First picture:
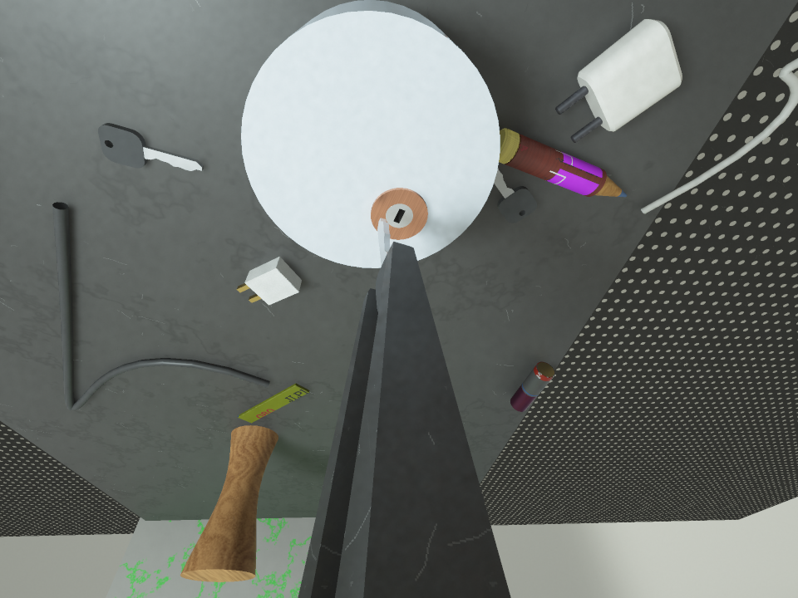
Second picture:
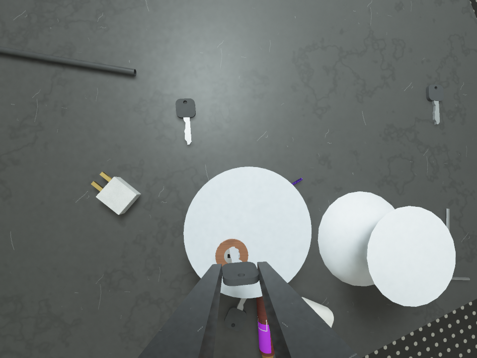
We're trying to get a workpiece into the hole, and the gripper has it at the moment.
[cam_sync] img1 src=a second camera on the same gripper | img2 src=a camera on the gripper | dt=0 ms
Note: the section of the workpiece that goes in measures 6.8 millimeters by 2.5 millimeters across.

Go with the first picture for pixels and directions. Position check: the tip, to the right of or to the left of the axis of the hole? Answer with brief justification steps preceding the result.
Tip at [382, 220], hole at [399, 216]
Gap along the axis ≈ 9.5 mm
Pushed straight in, it lands at [382, 209]
Its miss has a component of 16.9 px left
Scale that way ≈ 2.15 px/mm
Offset = 16.9 / 2.15 = 7.9 mm
=> left

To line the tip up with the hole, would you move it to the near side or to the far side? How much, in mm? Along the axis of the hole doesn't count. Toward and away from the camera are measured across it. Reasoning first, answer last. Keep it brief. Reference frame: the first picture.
The first picture: tip at [382, 220], hole at [399, 216]
The second picture: tip at [233, 248], hole at [231, 255]
Let g be the gap along the axis, d the offset away from the first picture's camera, and s the offset to the right in the first picture
s ≈ -7.8 mm
In the first picture it looks 1.2 mm out along the axis: 0.51 g + 0.86 d + 0.04 s = 1.2
In the second picture it looks 2.5 mm across the axis (right is positive): -0.98 d + 0.18 s = 2.5
Solving: g = 9.7 mm, d = -4.0 mm
=> 4.0 mm to the far side
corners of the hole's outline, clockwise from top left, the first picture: [399, 208], [405, 210], [399, 223], [393, 221]
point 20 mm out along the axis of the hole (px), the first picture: [401, 240]
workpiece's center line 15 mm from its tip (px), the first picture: [384, 240]
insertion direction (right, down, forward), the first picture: [-0.04, -0.68, 0.73]
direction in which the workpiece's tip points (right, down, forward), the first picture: [-0.10, -0.70, 0.71]
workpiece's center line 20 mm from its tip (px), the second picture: [236, 259]
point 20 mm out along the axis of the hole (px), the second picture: [234, 265]
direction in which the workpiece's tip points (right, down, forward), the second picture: [-0.11, -0.01, 0.99]
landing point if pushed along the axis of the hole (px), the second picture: [232, 244]

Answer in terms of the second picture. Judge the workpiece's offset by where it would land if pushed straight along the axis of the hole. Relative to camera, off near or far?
Near
